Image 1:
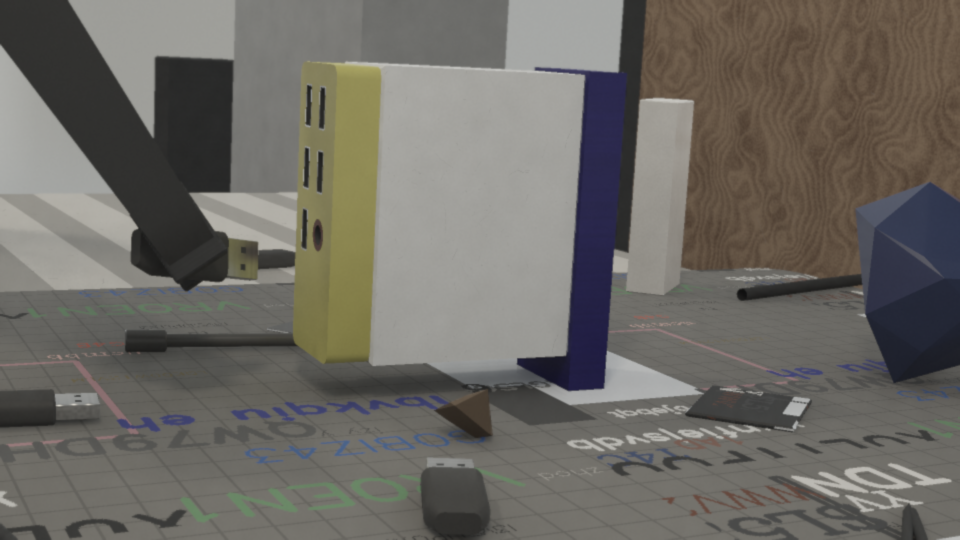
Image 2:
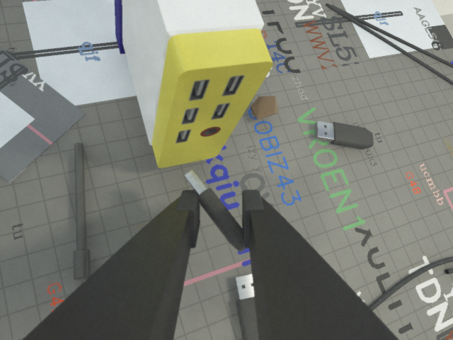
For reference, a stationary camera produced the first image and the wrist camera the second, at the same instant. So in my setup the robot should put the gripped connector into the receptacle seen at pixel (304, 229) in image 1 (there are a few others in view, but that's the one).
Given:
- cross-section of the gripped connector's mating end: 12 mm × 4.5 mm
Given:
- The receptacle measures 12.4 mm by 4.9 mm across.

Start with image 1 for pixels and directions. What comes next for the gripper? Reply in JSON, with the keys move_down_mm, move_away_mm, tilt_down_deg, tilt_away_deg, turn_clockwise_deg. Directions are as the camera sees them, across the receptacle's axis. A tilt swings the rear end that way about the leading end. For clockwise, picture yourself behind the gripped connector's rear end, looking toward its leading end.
{"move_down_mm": -9.9, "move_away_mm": -1.1, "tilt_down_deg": 7, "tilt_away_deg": 19, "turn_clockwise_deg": 16}
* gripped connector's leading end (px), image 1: (254, 261)
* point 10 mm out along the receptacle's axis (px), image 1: (273, 229)
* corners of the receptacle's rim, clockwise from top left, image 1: (303, 208), (307, 210), (306, 249), (301, 247)
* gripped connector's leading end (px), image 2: (190, 176)
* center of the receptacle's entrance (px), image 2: (183, 136)
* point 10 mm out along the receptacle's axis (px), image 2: (189, 156)
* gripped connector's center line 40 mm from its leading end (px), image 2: (242, 244)
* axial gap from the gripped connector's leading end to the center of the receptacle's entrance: 16.1 mm
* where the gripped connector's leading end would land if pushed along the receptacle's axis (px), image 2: (181, 145)
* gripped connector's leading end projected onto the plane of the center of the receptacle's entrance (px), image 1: (304, 260)
